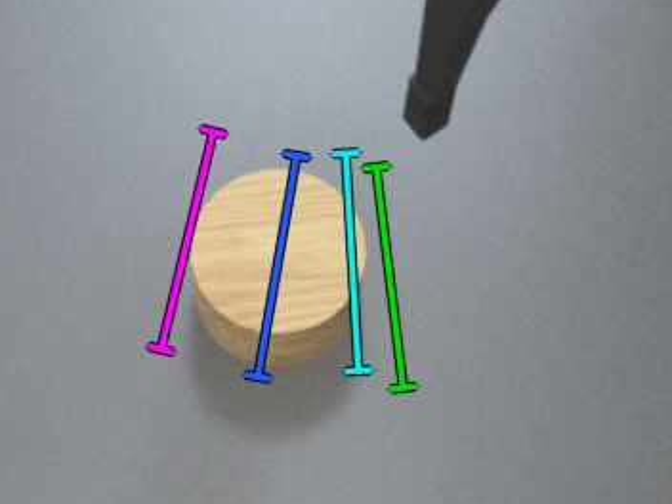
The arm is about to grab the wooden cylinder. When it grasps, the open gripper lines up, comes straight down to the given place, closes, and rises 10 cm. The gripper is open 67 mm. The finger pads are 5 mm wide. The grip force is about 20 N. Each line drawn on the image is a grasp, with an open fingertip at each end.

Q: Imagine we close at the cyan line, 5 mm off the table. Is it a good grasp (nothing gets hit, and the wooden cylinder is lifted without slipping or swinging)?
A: No.
